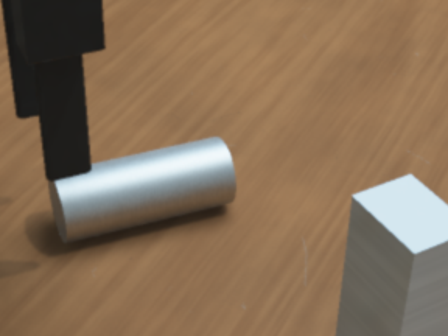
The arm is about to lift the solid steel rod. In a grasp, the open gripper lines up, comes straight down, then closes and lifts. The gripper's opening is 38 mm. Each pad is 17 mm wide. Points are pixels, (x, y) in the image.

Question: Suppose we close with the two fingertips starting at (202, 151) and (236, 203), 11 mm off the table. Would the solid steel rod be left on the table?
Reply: No.
